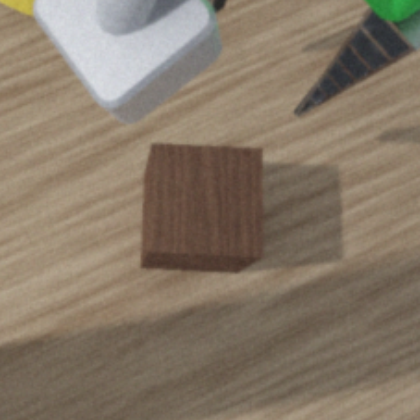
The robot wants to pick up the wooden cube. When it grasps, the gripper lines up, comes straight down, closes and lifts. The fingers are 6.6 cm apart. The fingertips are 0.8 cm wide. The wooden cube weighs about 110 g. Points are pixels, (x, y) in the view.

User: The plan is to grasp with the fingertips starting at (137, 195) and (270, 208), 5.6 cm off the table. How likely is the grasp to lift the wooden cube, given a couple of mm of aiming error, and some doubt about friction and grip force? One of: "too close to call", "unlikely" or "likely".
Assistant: too close to call
